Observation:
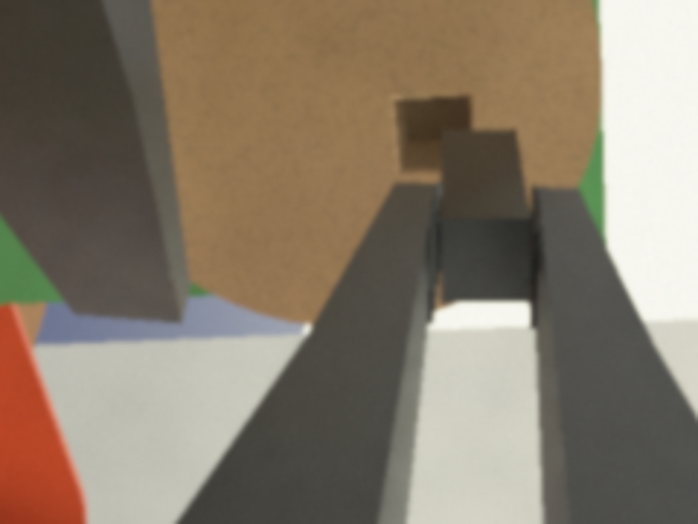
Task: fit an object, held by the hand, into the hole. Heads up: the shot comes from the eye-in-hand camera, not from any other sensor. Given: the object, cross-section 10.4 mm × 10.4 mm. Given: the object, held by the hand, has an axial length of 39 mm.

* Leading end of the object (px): (479, 164)
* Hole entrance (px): (434, 133)
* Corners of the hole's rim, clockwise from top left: (393, 99), (469, 95), (473, 167), (399, 171)
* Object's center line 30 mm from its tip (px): (484, 235)
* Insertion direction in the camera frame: [0.04, -0.33, 0.94]
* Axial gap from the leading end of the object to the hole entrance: 21.1 mm
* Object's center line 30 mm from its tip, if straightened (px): (475, 241)
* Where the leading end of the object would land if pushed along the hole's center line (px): (481, 122)

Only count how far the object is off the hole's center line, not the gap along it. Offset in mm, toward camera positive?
2.7 mm

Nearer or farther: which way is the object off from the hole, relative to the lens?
Nearer

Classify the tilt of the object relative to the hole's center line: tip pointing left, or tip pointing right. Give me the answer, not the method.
Left

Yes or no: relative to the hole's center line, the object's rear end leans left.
No

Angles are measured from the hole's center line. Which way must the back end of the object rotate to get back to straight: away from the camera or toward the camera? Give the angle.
Away from the camera, 2°

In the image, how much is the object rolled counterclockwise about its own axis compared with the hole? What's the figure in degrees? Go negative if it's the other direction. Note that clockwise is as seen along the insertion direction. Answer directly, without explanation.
-3

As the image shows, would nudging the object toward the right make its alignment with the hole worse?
Yes
